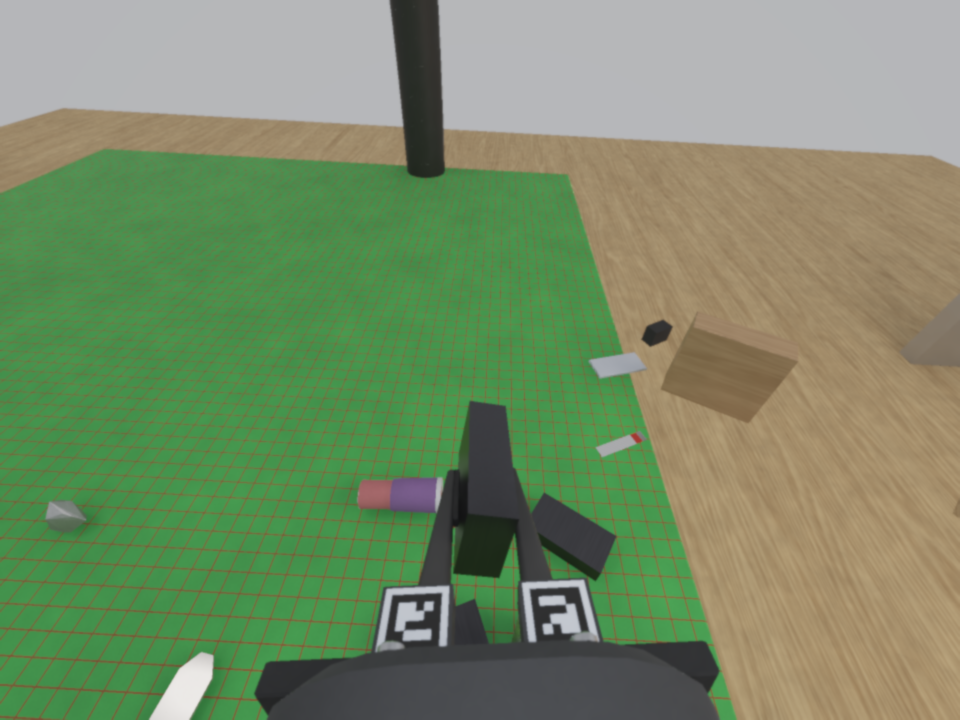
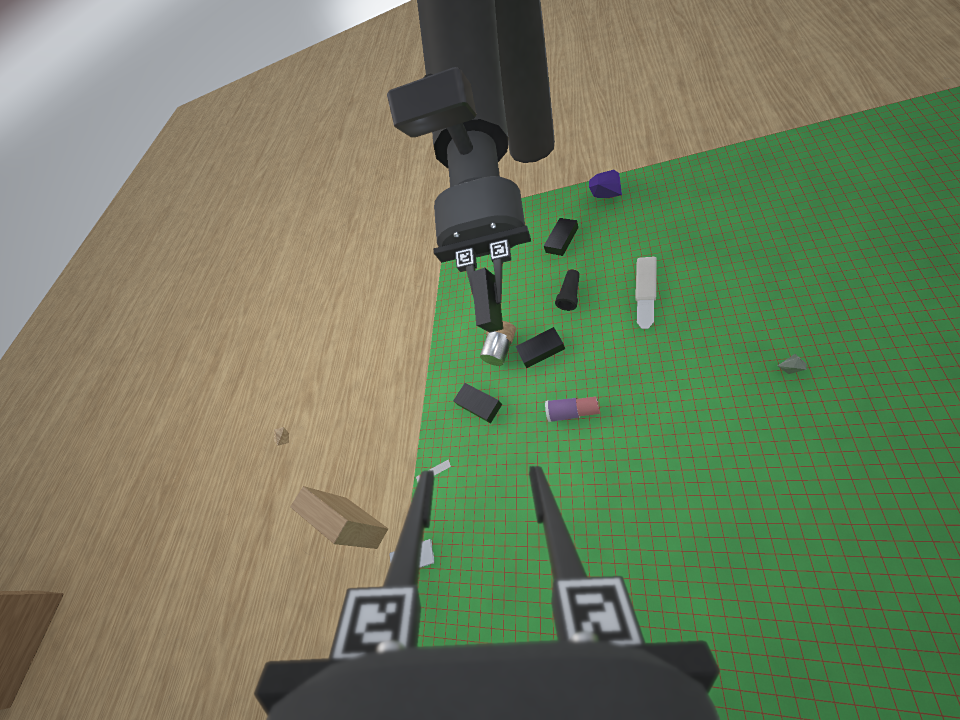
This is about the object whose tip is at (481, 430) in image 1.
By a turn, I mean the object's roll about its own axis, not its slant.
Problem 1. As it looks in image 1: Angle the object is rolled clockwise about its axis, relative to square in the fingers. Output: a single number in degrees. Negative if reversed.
12.0

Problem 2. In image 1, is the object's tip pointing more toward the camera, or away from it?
away

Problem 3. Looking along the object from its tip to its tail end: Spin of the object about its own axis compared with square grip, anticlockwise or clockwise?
anticlockwise
